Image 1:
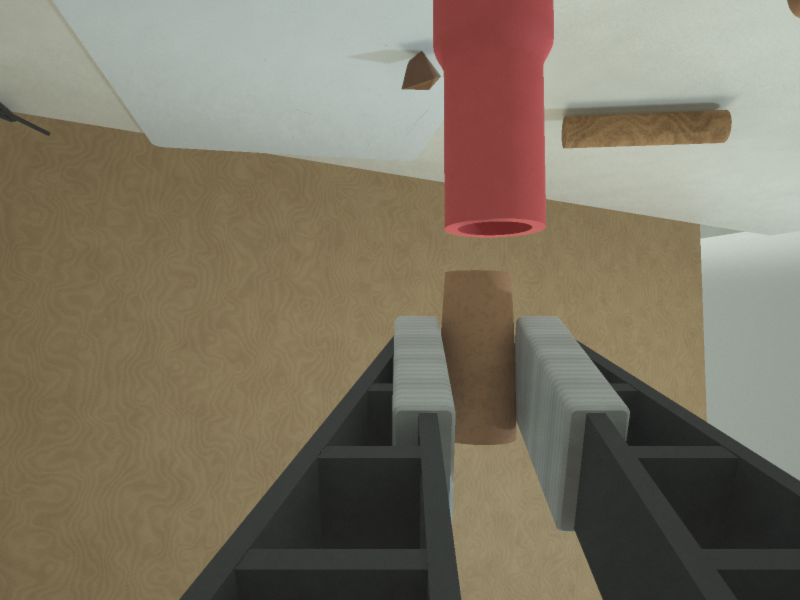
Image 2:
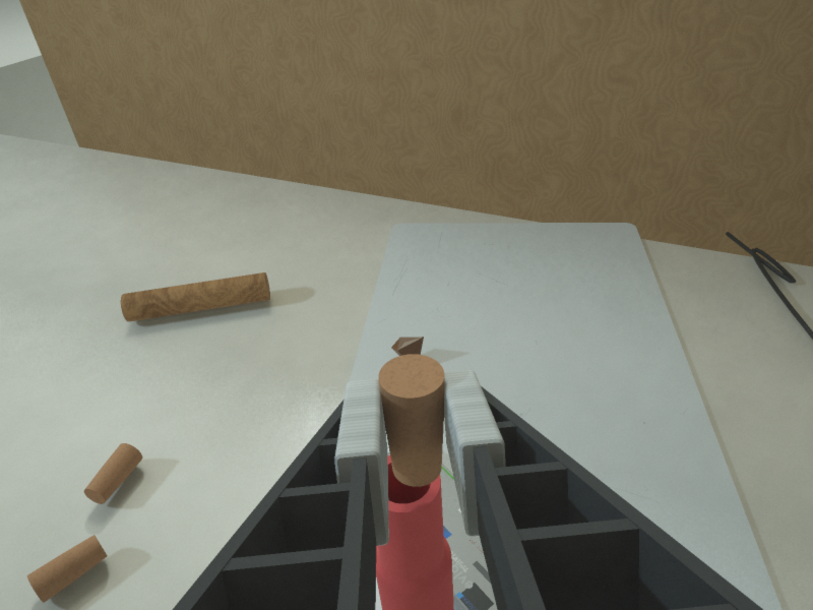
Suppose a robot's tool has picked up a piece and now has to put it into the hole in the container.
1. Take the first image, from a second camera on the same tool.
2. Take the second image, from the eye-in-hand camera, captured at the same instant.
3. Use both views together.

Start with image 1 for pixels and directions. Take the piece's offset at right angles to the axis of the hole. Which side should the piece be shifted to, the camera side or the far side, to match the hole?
The far side, 4 mm.
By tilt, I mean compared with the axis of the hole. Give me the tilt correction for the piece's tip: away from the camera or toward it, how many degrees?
Away from the camera, 1.8°
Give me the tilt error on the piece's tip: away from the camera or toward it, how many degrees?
Toward the camera, 1.8°
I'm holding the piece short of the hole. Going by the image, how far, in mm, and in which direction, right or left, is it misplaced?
3 mm, left
